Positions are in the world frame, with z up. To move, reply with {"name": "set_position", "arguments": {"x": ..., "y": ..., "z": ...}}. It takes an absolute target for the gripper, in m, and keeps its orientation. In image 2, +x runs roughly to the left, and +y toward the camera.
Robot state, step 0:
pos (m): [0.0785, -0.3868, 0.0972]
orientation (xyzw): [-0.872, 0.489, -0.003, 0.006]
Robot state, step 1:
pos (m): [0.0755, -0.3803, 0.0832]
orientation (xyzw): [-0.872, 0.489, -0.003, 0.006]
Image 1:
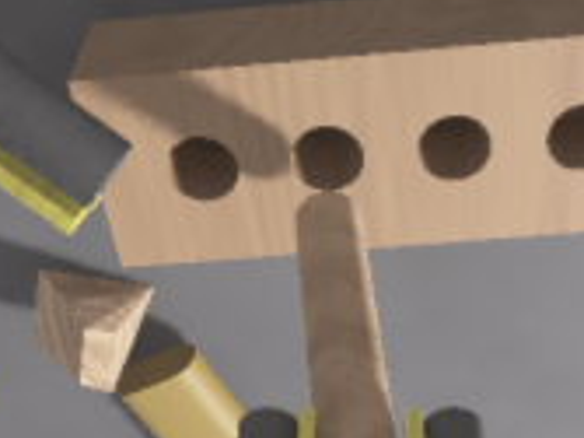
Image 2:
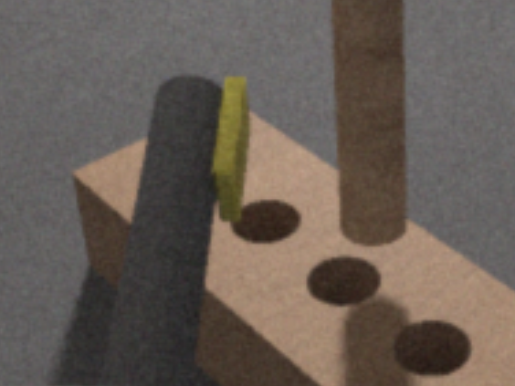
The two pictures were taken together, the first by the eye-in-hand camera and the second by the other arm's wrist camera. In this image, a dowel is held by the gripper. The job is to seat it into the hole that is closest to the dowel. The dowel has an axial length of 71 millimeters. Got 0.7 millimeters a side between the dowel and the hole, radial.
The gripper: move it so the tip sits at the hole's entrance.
{"name": "set_position", "arguments": {"x": 0.0813, "y": -0.3768, "z": 0.0753}}

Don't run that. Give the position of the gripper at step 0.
[0.0785, -0.3868, 0.0972]
